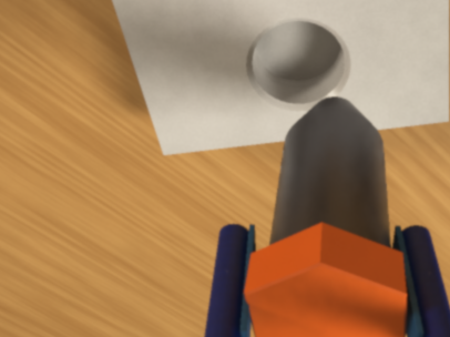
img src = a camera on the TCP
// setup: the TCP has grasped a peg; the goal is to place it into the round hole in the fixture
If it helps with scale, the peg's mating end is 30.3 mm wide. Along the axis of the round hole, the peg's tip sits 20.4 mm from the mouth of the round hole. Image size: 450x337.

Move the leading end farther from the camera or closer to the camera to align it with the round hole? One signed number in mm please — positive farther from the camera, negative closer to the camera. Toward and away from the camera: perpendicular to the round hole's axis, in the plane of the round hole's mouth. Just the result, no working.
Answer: -8
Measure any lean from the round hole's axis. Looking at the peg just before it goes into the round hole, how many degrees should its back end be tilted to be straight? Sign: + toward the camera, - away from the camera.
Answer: +3°
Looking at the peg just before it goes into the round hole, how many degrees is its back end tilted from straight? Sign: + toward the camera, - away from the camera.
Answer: -3°
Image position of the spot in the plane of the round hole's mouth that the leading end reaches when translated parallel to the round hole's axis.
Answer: (331, 84)
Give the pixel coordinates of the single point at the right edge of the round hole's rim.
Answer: (345, 63)
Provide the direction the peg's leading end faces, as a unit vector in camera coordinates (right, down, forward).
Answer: [0.10, -0.60, 0.80]
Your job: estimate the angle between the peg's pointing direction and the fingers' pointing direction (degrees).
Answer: 5 deg
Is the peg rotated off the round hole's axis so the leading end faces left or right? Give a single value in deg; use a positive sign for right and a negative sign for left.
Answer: 5
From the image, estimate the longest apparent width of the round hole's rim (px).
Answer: 93 px
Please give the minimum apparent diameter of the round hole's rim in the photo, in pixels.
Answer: 83 px
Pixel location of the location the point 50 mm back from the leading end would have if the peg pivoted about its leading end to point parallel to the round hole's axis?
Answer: (345, 218)
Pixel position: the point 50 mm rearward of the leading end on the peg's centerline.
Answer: (330, 227)
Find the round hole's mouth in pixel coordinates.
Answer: (298, 66)
